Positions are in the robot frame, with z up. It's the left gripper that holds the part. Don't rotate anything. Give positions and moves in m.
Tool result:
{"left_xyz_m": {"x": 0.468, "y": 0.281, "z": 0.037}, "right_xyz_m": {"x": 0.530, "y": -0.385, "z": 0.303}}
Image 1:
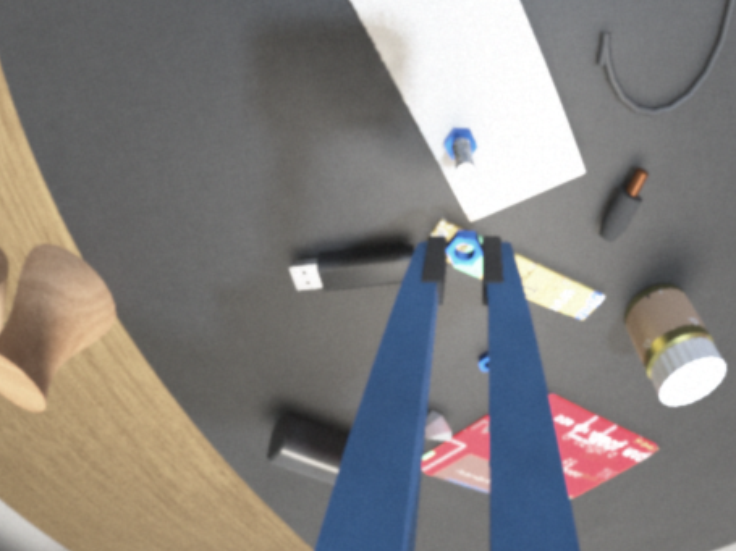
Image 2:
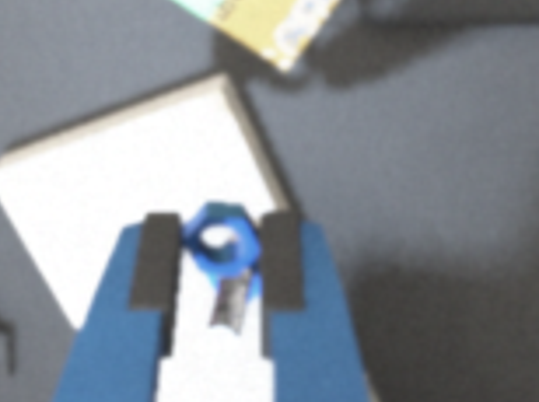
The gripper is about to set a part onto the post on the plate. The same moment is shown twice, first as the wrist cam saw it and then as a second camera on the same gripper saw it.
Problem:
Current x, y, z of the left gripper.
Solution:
{"x": 0.468, "y": 0.281, "z": 0.037}
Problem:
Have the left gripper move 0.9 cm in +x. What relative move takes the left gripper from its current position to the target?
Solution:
{"x": 0.009, "y": 0.000, "z": 0.000}
